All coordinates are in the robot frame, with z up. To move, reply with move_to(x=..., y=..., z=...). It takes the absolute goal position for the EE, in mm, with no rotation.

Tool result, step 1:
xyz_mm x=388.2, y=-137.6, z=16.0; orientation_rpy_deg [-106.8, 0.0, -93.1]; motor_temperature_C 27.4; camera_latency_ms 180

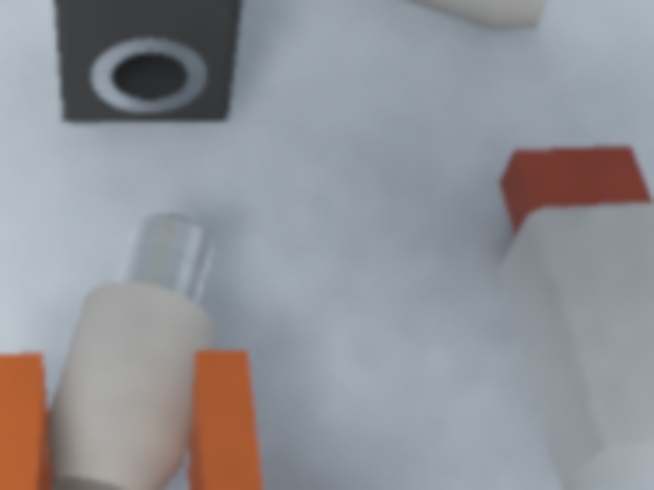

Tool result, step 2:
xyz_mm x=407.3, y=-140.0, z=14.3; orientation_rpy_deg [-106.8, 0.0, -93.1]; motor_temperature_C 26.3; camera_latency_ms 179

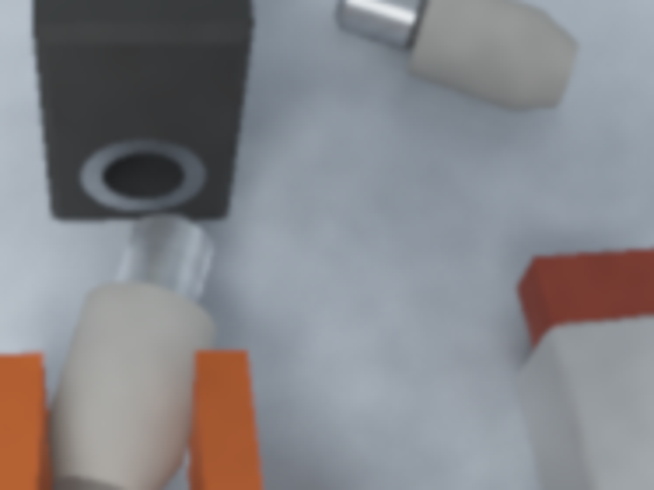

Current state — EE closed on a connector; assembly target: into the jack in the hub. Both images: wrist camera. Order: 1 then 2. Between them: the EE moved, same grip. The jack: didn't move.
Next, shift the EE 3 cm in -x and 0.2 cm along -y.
move_to(x=377.3, y=-142.0, z=14.3)

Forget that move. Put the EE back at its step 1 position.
move_to(x=388.2, y=-137.6, z=16.0)

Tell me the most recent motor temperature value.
26.3 C
